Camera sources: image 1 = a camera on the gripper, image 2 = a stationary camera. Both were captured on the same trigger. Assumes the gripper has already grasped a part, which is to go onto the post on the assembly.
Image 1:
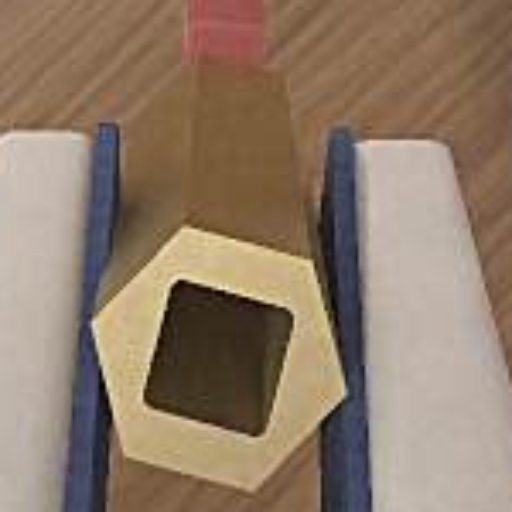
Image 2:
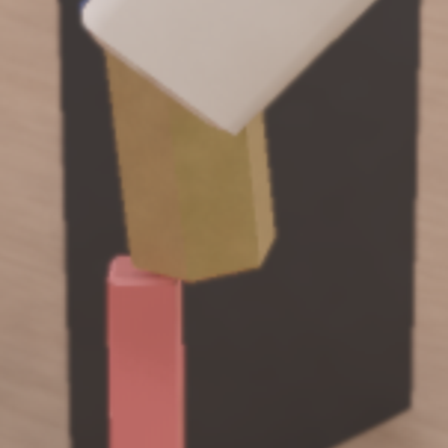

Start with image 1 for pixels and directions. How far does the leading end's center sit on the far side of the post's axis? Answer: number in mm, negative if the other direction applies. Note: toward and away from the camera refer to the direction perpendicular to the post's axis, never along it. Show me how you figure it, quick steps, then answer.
Image 1: leading end at [222, 137], post at [223, 62]
Image 2: leading end at [204, 254], post at [144, 267]
Let g be the gap along the axis, d the offset away from image 1's camera, and s the offset to the right in image 1
s ≈ -0.2 mm
In image 1 it looks 5.7 mm out along the axis: 0.31 g + 0.95 d = 5.7
In image 2 it looks 1.2 mm out along the axis: 0.93 g + 0.01 d + 0.38 s = 1.2
Solving: g = 1.3 mm, d = 5.6 mm
=> 5.6
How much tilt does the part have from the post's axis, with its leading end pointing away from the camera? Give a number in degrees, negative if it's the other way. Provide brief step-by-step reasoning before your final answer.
If it were straight, the part would be seen about 21° from end-on
It's seen about 15° from end-on
Its rear end leans 21 - 15 = 6° towards the camera, so its leading end points away from the camera
=> 6
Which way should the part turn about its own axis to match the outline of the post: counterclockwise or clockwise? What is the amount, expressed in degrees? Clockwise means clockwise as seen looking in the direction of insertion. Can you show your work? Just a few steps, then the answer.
Across its leading end, its midline runs from [142, 115] to [301, 158]
Matched to the post, that would run from [140, 128] to [304, 146]
So it's rolled about 9° clockwise
=> counterclockwise, 9 degrees
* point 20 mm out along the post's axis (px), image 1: [224, 160]
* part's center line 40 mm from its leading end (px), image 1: [218, 348]
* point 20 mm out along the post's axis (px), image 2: [141, 66]
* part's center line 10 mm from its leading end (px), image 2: [193, 155]
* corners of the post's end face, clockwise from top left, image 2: [117, 256], [175, 257], [171, 278], [113, 277]
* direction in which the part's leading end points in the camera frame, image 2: [0.02, 0.91, 0.41]
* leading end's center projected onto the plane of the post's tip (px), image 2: [204, 266]
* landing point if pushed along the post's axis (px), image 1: [222, 131]
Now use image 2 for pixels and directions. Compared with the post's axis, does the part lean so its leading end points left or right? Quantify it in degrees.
right, 5 degrees
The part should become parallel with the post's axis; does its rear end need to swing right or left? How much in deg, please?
right, 5 degrees
